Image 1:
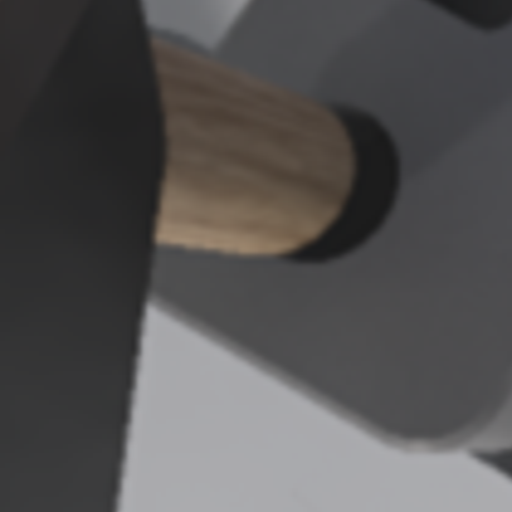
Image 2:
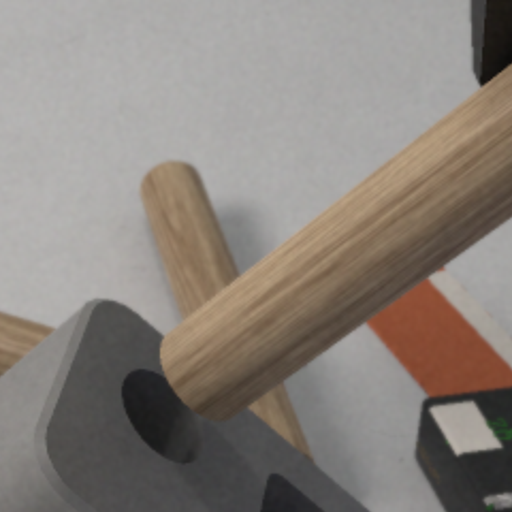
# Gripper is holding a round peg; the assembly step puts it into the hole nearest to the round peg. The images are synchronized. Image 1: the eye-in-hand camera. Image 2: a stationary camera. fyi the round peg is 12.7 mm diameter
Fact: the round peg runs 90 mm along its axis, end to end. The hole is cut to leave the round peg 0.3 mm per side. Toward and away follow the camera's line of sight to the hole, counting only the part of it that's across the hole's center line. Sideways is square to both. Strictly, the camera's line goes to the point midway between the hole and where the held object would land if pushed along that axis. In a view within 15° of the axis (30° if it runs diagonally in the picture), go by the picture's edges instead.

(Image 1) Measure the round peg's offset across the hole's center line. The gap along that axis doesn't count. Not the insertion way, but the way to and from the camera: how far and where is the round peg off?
1.3 mm too far from the camera
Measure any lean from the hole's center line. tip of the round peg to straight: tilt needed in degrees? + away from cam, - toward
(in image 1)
-3°
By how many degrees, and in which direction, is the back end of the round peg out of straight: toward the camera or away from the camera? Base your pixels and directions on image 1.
3°, toward the camera
